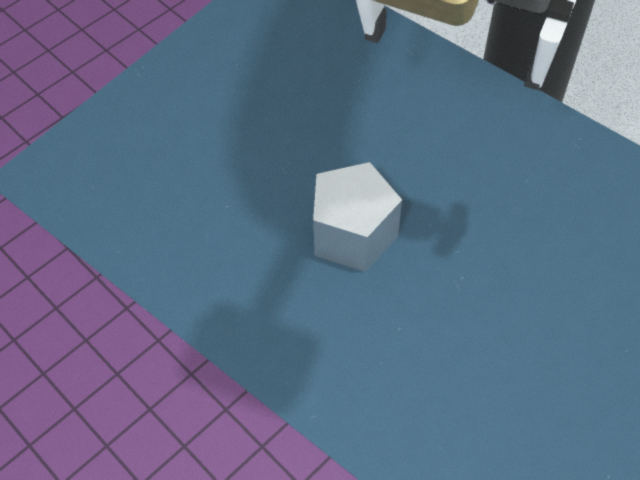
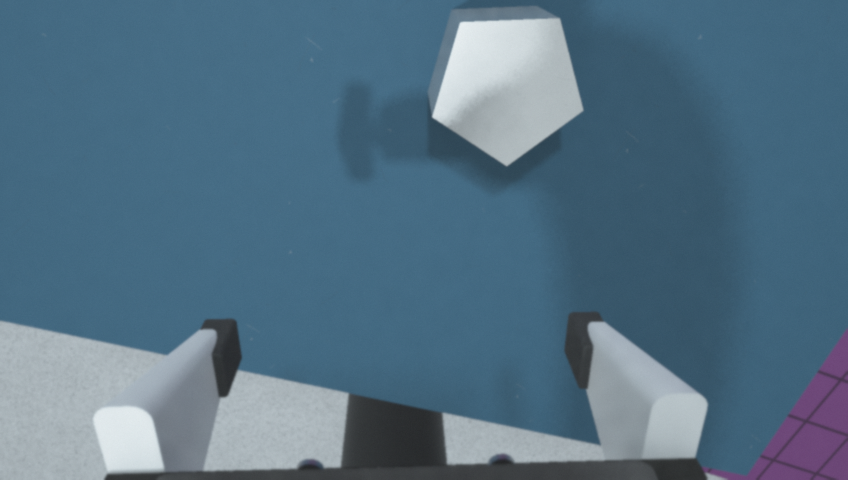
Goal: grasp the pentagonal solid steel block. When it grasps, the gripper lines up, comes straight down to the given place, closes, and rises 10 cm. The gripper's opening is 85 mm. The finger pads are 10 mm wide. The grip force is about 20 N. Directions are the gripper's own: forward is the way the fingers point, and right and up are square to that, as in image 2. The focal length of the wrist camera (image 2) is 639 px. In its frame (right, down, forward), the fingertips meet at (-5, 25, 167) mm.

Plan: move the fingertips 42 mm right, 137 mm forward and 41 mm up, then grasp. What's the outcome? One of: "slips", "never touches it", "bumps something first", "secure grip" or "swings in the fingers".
secure grip
